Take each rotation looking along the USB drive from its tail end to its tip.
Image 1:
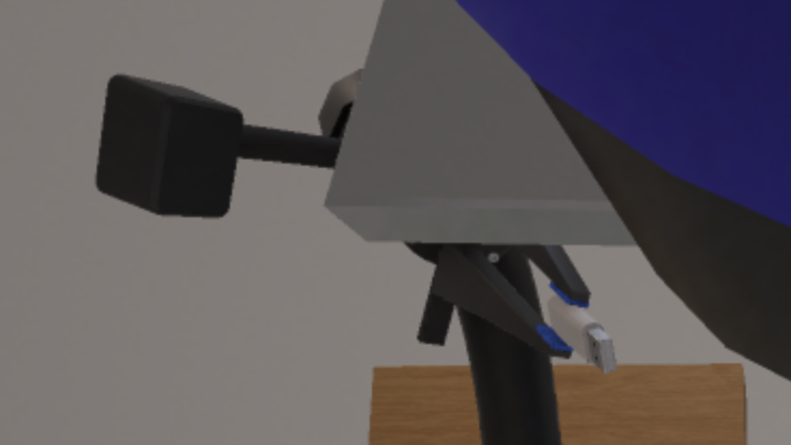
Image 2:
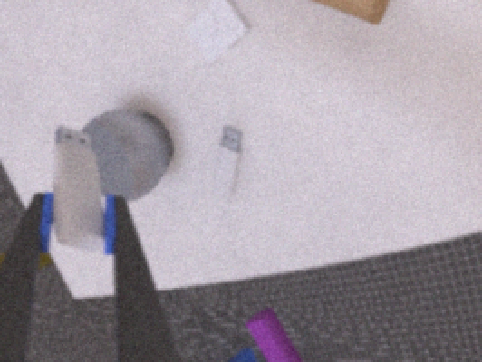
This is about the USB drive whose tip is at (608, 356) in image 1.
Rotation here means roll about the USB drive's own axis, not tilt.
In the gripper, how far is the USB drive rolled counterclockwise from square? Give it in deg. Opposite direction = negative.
-24.2

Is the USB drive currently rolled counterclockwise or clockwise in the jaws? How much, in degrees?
Clockwise, 24.2°

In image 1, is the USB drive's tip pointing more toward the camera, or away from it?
Toward

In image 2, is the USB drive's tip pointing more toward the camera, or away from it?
Away
